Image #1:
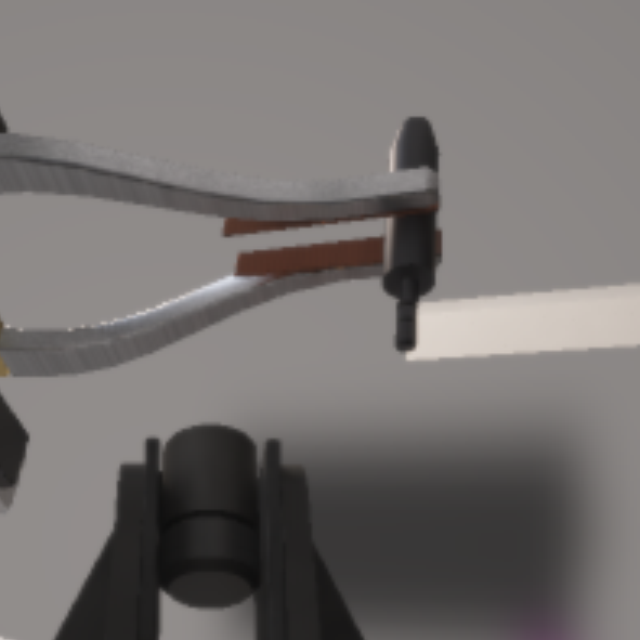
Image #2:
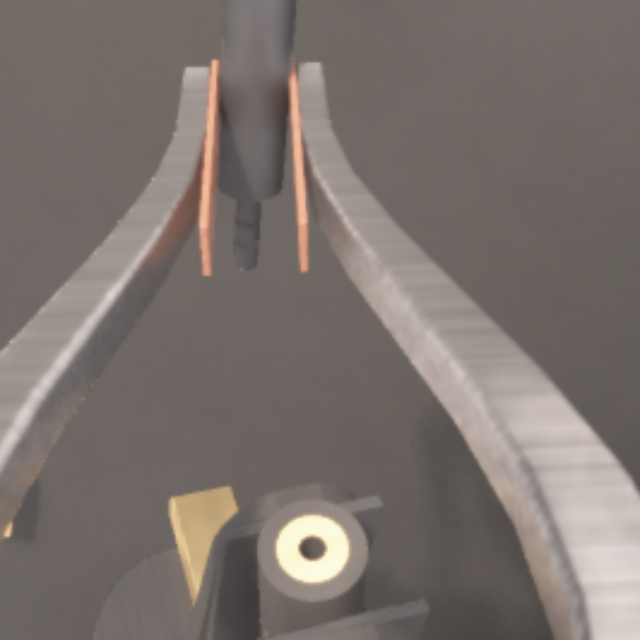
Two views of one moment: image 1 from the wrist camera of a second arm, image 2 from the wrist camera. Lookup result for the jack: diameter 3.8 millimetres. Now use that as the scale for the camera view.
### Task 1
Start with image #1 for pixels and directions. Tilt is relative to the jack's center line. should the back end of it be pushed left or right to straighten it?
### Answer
left
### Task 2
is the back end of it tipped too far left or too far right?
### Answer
right
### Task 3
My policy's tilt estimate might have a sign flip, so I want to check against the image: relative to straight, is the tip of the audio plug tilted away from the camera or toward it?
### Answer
The tip is tilted away from the camera.
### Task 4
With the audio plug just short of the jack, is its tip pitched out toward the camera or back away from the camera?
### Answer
Back away from the camera
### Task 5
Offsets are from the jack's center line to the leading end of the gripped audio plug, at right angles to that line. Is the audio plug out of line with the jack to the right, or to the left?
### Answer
right
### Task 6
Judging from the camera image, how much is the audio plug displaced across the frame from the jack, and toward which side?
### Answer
32 mm toward the right
